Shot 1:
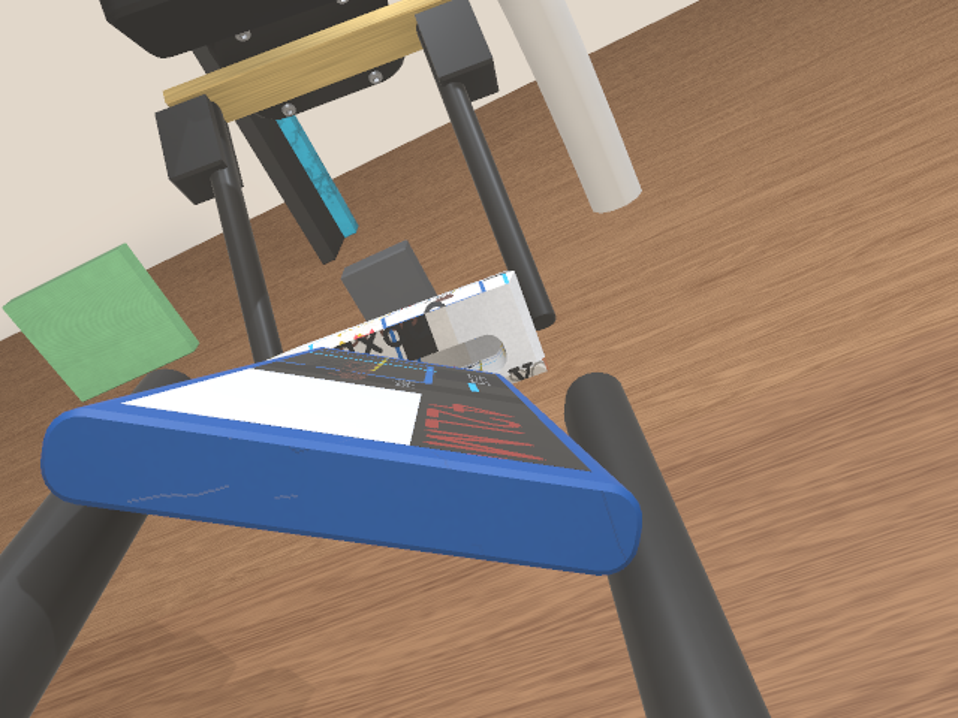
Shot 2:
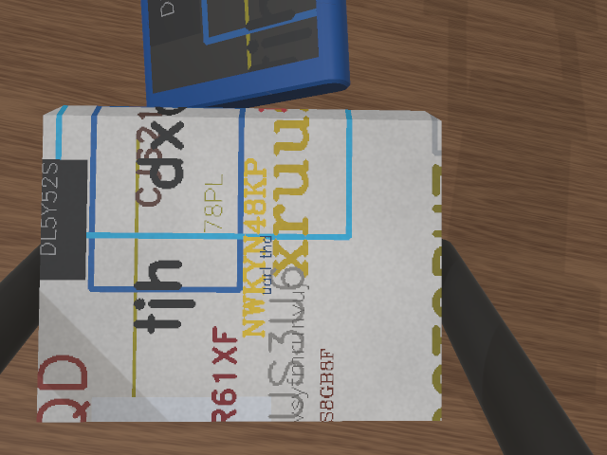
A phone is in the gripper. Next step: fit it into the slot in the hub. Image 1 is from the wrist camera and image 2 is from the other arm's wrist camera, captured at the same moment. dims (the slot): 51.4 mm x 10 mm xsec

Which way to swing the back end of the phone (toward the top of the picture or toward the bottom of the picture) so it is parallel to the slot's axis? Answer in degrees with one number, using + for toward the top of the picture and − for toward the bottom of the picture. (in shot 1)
-3
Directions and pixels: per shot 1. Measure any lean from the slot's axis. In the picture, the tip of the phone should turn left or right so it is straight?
right
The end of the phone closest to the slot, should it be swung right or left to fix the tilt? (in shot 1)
It should be swung right.
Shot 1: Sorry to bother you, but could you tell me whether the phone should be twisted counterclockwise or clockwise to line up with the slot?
Counterclockwise
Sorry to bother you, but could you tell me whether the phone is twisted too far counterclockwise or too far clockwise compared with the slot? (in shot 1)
Clockwise
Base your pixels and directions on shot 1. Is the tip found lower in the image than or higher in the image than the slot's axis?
higher
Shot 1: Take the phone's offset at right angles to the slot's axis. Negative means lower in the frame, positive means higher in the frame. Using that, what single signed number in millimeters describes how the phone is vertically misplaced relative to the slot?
+2.4 mm
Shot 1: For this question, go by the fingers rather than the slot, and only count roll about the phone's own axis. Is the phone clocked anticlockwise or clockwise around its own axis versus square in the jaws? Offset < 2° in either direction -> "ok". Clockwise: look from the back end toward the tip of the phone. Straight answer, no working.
clockwise
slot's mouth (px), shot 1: [409, 383]
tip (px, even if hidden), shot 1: [408, 376]
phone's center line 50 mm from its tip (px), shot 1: [398, 396]
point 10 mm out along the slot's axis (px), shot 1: [405, 389]
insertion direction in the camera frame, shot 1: [-0.01, -0.11, 0.99]
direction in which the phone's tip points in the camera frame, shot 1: [-0.05, -0.05, 1.00]
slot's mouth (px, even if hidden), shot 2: [245, 126]
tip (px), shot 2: [240, 105]
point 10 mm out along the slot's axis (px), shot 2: [246, 81]
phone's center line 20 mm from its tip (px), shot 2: [235, 10]
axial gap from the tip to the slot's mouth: 4.2 mm
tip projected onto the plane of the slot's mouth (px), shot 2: [240, 124]
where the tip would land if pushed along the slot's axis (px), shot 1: [410, 373]
